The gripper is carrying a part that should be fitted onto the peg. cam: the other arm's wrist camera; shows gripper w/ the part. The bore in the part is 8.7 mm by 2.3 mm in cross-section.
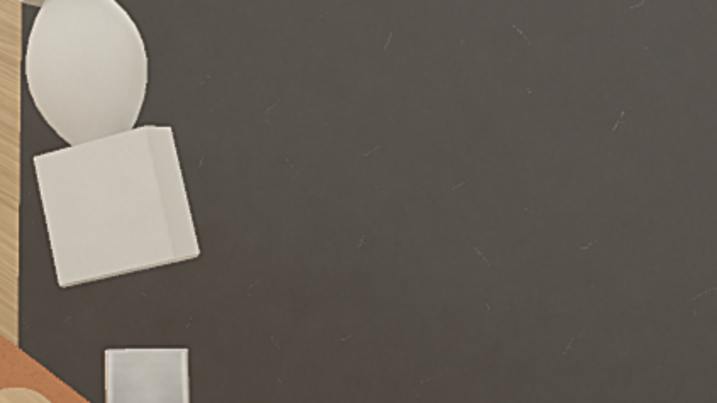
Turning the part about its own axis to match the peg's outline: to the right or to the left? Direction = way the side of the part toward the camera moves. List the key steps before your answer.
Across its leading end, its midline runs from x=73, y=284 to x=189, y=258
Matched to the peg, that would run from x=66, y=286 to x=193, y=257
So it's rolled about 24° to the left
So: Right
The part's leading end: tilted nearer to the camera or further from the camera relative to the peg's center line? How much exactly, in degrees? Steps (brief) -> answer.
If it were straight, the part would be seen about 82° from end-on
It's seen about 90° from end-on
Its rear end leans 90 - 82 = 8° further from the camera, so its leading end points nearer to the camera
So: Nearer, 8°
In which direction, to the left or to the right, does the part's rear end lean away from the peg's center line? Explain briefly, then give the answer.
Leading end at x=130, y=272
20 mm back along its center line: x=88, y=79
If it were straight, that would be at x=126, y=72
The difference has a component of 38.8 px to the left
At about 9.72 px/mm, that's 38.8 / 9.72 = 4.0 mm
Its rear end leans asin(4.0 / 20) = 12° that way, so its leading end points to the right
So: Left
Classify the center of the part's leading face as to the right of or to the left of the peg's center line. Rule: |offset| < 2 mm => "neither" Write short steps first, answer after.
Leading end at x=130, y=272, peg at x=146, y=350
Gap along the axis ≈ 7.6 mm
Pushed straight on, it lands at x=131, y=349
Its miss has a component of 14.8 px to the left
Scale that way ≈ 10.09 px/mm
Offset = 14.8 / 10.09 = 1.5 mm
So: neither
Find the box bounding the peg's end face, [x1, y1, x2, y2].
[105, 348, 187, 353]
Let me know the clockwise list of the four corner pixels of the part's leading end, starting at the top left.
x=58, y=288, x=88, y=281, x=201, y=255, x=176, y=261
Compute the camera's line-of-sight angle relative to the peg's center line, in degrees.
78°
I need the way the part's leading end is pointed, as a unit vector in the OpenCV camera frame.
[0.22, 0.95, -0.22]
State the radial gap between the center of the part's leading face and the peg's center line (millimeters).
1.7 mm
